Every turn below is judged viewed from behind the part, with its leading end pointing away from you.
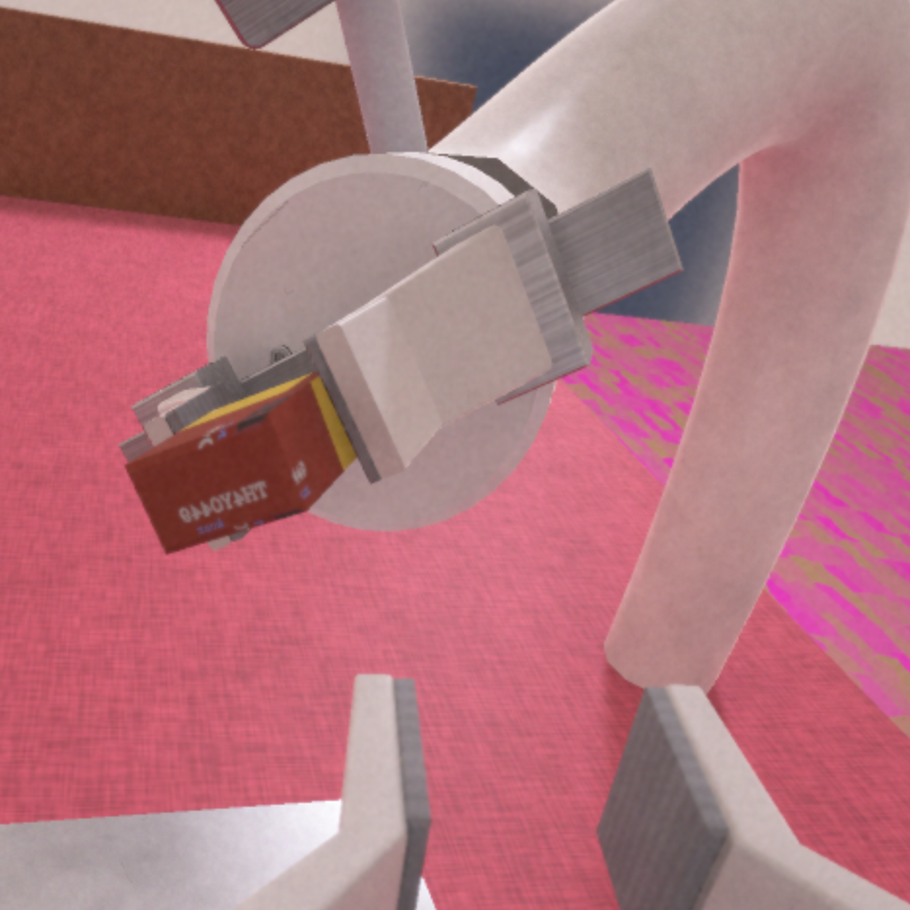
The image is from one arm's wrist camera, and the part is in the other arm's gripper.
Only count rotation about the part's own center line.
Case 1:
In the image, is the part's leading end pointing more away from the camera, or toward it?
Toward
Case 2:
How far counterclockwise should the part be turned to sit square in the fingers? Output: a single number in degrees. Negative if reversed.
-5
